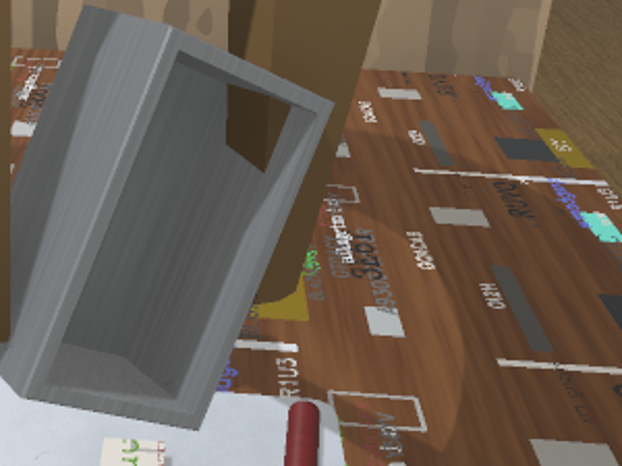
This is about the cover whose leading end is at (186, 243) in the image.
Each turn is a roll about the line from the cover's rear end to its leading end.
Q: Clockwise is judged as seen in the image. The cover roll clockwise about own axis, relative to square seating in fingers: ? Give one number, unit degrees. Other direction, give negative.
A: 22.2
